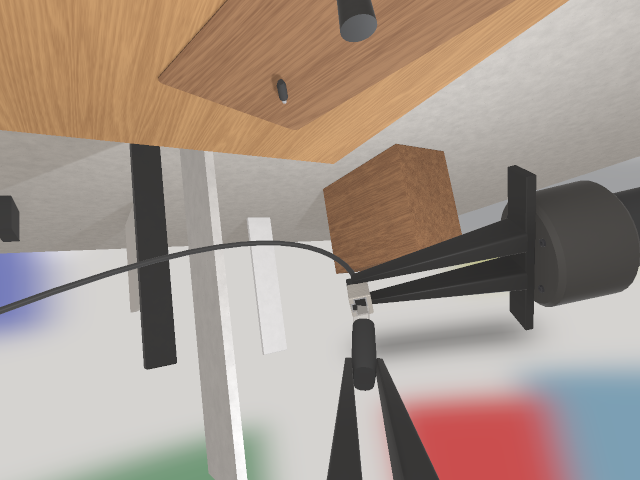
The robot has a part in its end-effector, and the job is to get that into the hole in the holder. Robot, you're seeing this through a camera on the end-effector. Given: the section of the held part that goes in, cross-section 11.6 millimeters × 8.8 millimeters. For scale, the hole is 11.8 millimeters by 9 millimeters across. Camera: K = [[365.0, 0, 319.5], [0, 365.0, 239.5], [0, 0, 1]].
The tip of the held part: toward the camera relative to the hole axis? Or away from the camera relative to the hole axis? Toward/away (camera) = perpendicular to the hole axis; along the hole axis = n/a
toward

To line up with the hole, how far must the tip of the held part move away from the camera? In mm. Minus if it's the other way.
10.8

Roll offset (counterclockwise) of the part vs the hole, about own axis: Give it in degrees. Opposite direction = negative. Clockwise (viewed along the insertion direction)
-13

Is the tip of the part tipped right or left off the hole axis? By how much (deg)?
6° right

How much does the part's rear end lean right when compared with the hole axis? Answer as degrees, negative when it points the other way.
-6
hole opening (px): (361, 306)
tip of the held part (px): (362, 313)
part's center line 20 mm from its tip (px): (363, 337)
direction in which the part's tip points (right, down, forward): [0.09, -0.44, 0.89]
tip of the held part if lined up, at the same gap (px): (365, 328)
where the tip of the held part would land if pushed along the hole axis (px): (358, 292)
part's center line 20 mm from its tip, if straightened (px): (367, 337)
